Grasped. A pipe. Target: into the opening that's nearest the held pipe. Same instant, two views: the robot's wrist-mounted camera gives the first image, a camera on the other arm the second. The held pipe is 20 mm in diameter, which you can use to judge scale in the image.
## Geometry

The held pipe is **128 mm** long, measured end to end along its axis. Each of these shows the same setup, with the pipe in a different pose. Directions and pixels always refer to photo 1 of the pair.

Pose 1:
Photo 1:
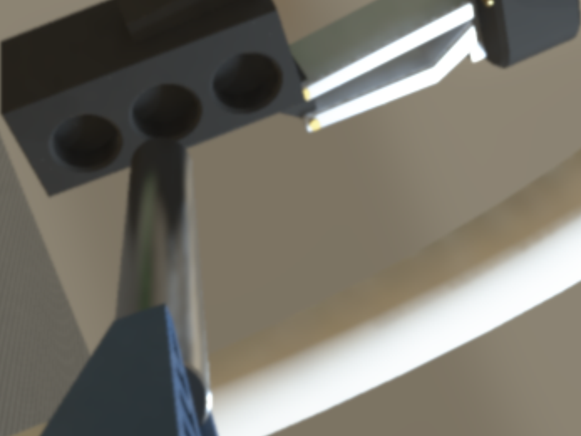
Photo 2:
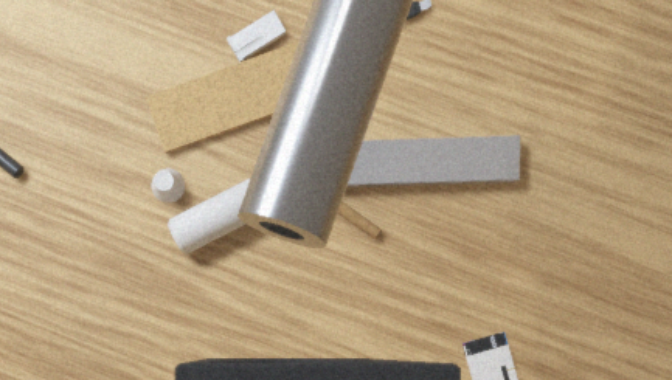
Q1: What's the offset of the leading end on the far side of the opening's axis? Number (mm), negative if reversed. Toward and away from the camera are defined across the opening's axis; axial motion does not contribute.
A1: 0.1
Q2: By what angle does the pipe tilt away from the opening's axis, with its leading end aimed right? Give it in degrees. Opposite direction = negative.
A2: 4
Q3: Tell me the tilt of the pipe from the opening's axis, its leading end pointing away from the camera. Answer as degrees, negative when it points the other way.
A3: 19
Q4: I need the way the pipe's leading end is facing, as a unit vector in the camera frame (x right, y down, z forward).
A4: [0.00, -0.29, 0.96]

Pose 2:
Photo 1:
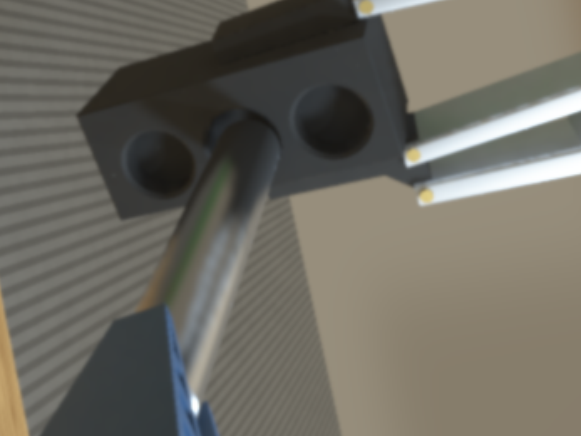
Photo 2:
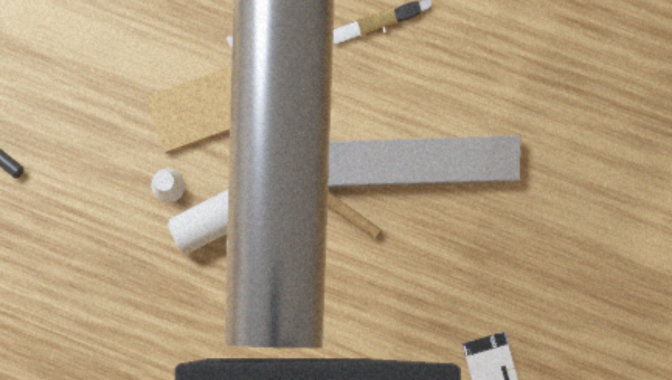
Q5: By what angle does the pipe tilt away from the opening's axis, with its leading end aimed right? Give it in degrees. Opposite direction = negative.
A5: -1
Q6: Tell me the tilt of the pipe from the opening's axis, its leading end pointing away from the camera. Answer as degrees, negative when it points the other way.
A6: 3
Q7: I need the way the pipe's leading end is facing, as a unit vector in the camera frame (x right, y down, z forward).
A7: [0.24, -0.34, 0.91]

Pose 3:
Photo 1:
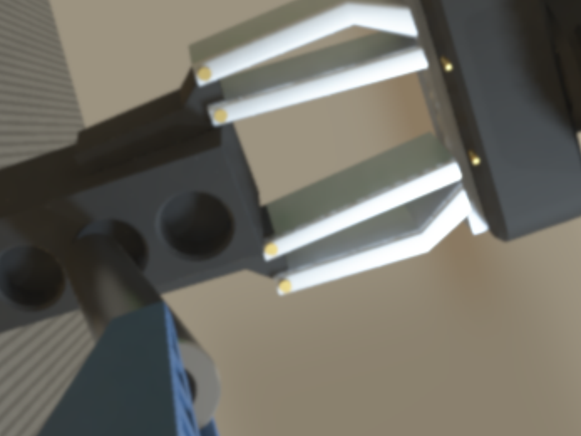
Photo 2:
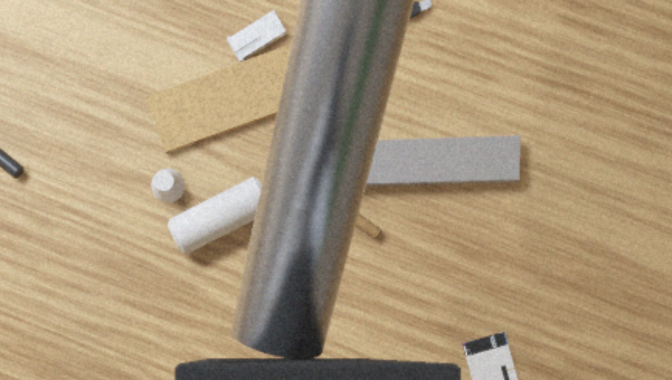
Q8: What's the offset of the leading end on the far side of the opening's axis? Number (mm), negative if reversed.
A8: 2.9
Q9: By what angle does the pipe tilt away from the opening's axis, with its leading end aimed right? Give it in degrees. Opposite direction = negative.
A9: -9
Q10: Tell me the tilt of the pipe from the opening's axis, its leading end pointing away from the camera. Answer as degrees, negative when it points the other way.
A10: 21
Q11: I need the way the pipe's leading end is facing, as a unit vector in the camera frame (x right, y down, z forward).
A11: [-0.19, -0.02, 0.98]

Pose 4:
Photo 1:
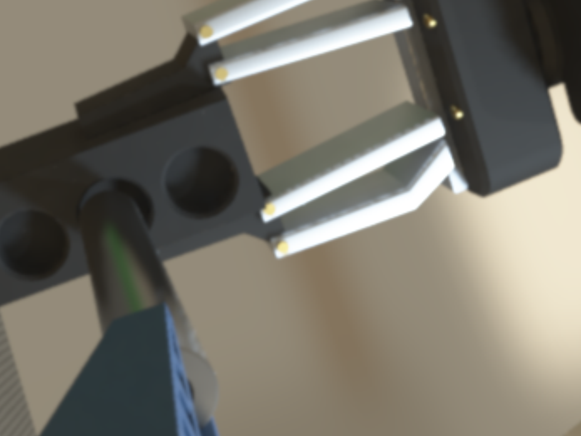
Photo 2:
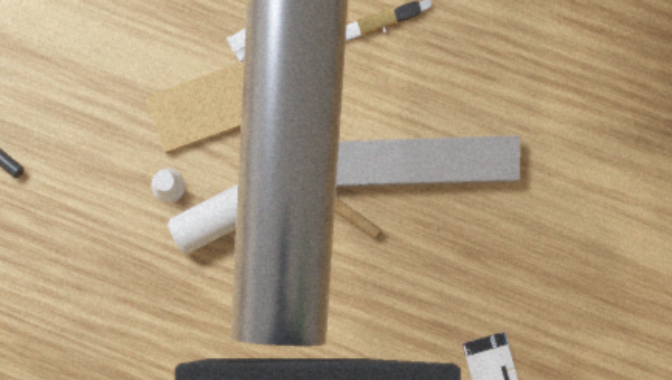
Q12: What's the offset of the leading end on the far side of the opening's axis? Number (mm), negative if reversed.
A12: 0.8
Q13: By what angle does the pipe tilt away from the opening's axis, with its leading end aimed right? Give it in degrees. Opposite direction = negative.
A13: -5
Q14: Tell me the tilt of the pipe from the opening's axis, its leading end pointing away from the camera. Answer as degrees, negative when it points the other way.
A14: 5
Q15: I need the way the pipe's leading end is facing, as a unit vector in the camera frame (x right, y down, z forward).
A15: [-0.14, -0.14, 0.98]
